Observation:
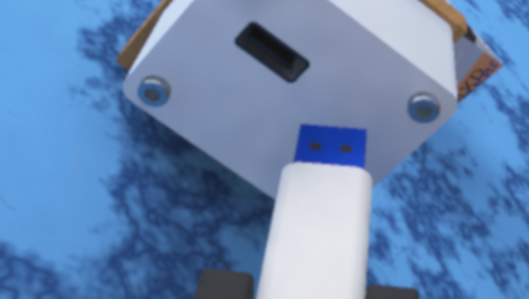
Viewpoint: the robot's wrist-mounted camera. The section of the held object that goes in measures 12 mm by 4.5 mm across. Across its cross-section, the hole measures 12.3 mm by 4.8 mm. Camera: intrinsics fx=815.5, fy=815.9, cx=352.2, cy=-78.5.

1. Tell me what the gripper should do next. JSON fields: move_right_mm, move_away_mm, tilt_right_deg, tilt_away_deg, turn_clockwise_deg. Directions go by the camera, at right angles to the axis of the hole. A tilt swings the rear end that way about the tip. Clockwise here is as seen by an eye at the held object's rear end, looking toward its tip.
{"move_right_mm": -13.9, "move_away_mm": -10.1, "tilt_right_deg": -1, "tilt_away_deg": -4, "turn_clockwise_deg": 37}

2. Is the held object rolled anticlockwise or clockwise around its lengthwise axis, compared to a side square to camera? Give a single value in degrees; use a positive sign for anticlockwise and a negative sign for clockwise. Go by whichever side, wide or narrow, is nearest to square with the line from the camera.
+4

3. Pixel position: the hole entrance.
(272, 52)

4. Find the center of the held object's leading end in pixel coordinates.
(333, 135)

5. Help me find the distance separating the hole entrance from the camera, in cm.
15.1 cm

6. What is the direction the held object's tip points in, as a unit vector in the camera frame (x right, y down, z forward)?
[0.07, -0.45, 0.89]

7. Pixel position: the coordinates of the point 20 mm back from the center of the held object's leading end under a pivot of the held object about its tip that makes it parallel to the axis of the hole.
(321, 215)

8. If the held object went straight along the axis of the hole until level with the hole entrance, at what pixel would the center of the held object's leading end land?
(336, 113)

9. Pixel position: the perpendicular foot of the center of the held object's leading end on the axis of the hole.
(266, 72)
